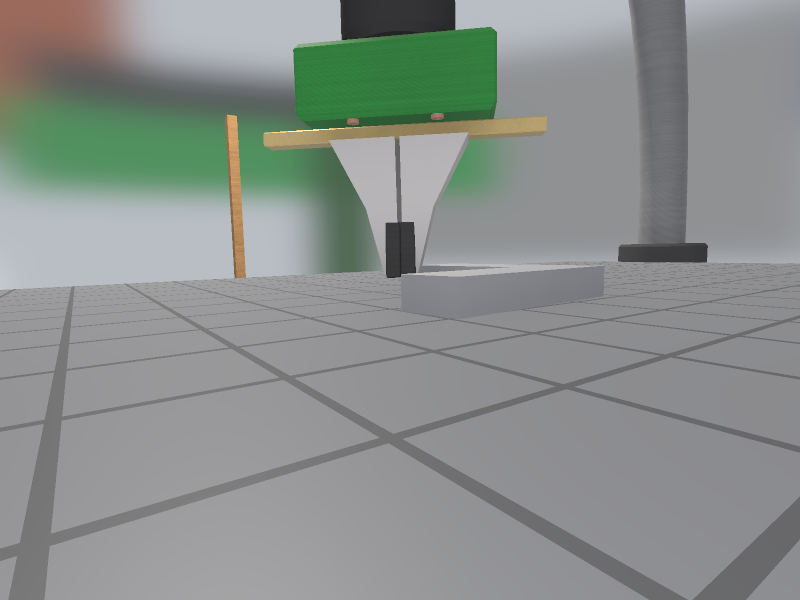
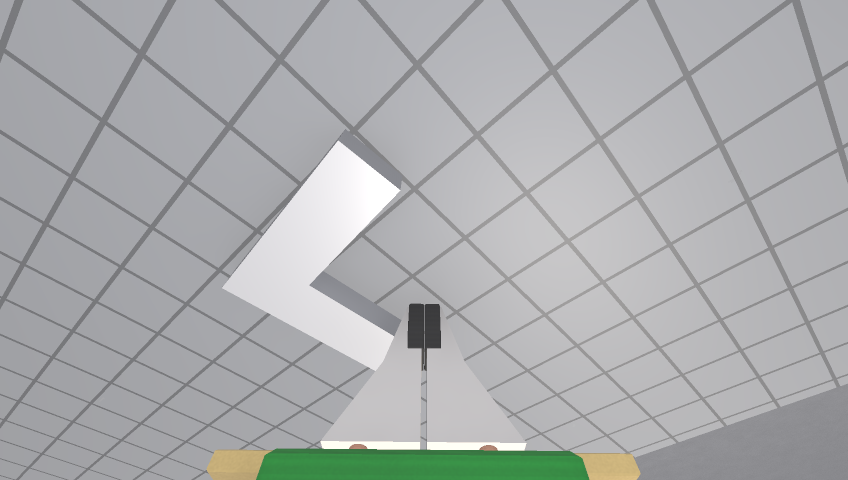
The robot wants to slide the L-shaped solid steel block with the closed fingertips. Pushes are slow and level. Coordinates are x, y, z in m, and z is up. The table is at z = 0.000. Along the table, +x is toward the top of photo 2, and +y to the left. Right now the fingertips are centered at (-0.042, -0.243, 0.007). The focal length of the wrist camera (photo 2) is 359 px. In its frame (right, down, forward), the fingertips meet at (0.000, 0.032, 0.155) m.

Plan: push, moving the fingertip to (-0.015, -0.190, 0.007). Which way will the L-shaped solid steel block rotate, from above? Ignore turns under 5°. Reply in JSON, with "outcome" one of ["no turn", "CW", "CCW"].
{"outcome": "no turn"}
